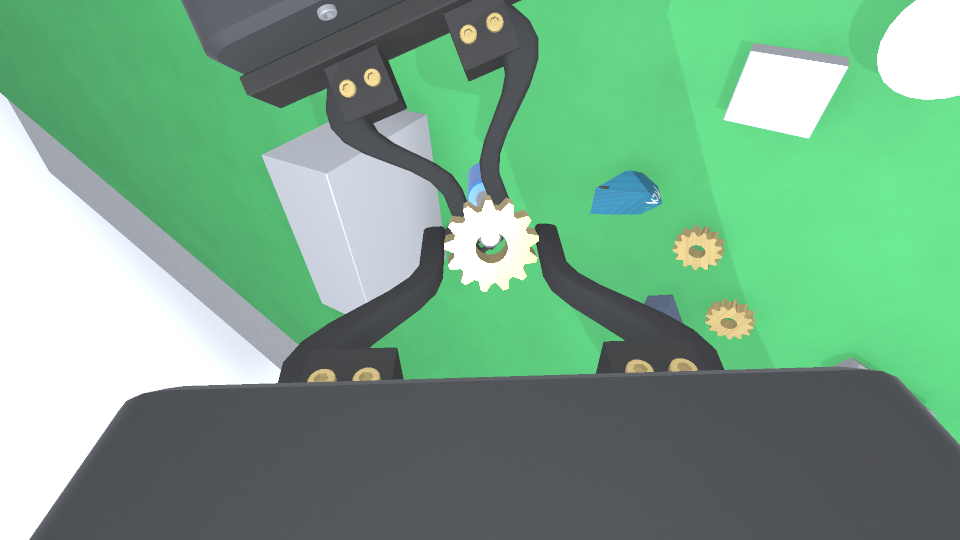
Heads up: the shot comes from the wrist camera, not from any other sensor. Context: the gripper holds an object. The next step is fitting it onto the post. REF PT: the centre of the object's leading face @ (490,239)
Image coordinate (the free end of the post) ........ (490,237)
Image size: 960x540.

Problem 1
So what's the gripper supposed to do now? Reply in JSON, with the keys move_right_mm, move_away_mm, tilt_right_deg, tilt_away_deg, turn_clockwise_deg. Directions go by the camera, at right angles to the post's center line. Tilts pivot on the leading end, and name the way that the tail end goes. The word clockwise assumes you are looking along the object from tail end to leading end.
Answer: {"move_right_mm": 0.1, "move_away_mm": -0.8, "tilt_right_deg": 0, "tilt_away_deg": 0, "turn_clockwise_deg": 0}
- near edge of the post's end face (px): (488,228)
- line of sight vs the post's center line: 16 degrees
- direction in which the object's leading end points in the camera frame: [-0.02, -0.34, 0.94]
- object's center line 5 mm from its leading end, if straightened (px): (491,244)
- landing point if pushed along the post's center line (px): (490,239)
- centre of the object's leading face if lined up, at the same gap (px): (490,237)
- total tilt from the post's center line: 0 degrees
